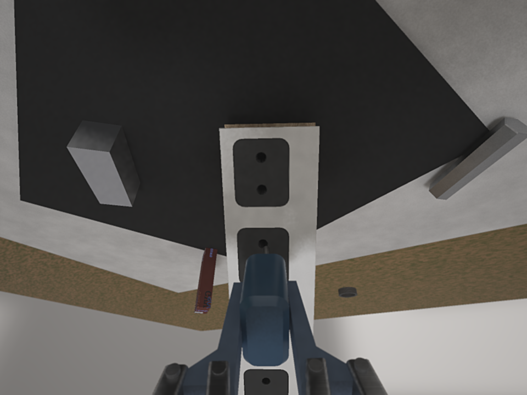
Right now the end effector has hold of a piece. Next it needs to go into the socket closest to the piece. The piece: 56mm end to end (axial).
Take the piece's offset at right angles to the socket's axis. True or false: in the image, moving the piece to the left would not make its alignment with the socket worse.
True
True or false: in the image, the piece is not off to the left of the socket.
True
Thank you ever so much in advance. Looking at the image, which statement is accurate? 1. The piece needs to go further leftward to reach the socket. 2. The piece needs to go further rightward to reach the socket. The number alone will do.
1
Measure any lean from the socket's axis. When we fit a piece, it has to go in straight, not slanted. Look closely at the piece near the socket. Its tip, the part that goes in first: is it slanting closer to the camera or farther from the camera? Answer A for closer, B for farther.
A
